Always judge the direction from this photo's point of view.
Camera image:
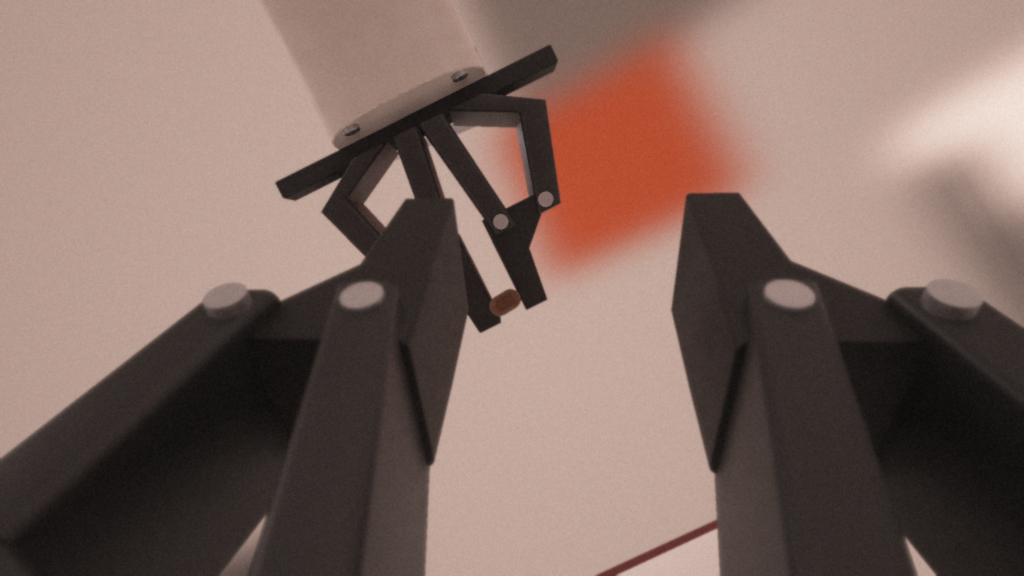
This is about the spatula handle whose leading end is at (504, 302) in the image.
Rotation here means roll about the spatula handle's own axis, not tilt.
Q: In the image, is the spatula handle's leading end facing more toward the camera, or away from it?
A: Toward
